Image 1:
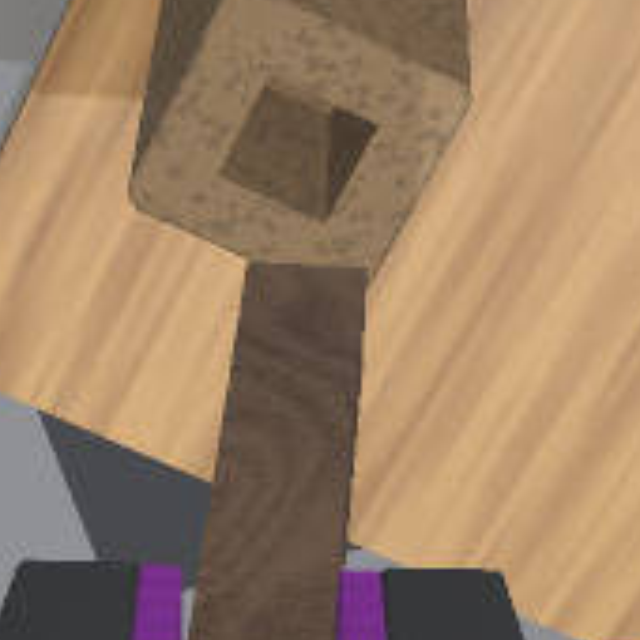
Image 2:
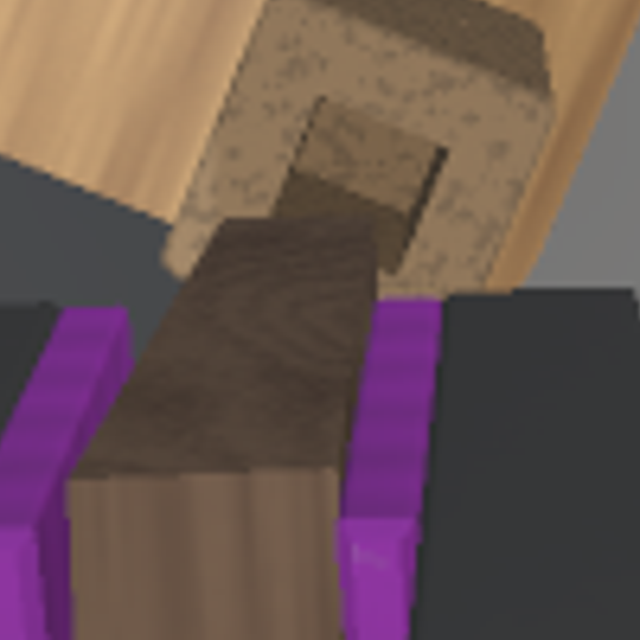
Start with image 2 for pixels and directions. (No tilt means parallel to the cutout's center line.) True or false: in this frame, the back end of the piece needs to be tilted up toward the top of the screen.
False
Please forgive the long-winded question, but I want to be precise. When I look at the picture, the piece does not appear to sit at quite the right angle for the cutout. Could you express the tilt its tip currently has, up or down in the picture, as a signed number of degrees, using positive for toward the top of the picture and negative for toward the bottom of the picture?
-3.0°
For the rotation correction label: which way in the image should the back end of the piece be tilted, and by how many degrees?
Left, 1.9°
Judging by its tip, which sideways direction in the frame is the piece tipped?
Left
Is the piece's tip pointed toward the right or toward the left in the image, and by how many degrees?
Toward the left, 1.9°
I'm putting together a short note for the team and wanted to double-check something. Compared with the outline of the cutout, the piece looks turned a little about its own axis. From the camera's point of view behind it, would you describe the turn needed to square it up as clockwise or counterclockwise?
Clockwise
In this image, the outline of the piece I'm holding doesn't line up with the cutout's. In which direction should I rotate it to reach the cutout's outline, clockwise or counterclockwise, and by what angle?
Clockwise, 24.5°.
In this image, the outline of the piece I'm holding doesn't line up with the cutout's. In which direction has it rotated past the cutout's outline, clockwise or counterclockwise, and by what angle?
Counterclockwise, 24.5°.
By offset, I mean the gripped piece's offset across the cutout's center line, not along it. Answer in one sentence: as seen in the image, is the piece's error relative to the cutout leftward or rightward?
Its error is leftward.
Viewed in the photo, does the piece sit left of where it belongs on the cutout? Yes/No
Yes
